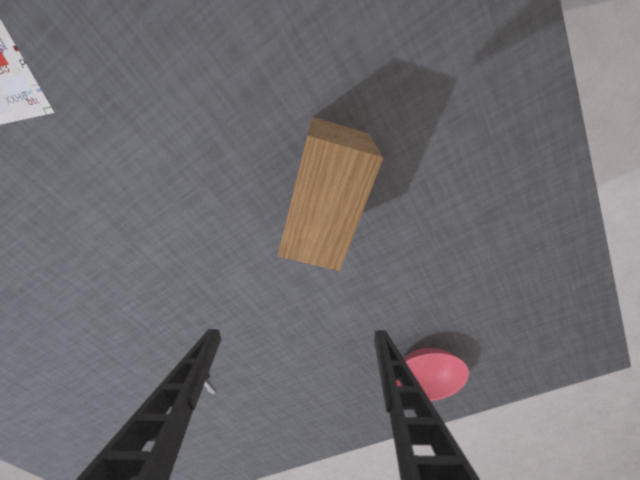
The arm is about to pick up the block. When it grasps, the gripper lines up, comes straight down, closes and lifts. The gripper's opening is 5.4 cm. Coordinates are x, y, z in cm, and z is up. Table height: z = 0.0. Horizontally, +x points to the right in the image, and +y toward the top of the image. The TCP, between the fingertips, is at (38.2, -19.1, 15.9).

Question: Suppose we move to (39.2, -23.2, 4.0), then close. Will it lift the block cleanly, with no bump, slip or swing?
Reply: No.

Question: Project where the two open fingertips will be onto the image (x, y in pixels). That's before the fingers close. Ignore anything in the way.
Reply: (289, 253) and (360, 253)

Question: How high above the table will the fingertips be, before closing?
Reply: 4.0 cm

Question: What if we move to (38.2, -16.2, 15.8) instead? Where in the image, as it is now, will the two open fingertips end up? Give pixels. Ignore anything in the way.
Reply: (206, 266) and (382, 266)

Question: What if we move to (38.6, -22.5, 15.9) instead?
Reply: (245, 394) and (378, 395)

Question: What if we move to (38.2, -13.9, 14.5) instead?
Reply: (206, 179) and (383, 179)

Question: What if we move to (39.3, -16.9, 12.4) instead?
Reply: (263, 232) and (393, 233)
